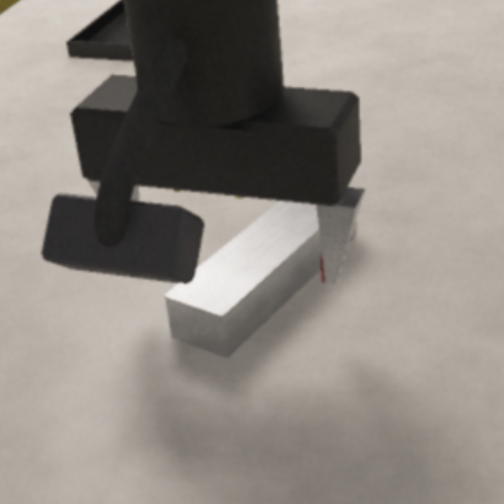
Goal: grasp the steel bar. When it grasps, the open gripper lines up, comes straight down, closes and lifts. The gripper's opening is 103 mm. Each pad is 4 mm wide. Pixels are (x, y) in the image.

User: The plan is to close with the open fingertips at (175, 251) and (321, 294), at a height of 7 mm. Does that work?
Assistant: Yes.
